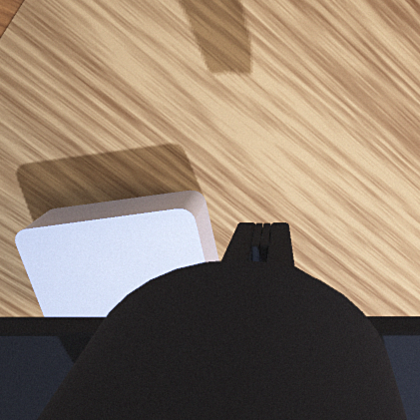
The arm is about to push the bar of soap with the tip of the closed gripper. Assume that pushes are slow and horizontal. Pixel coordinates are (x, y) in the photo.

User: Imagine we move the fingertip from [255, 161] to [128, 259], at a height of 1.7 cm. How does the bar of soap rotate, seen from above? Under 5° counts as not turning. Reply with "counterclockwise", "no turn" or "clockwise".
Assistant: no turn
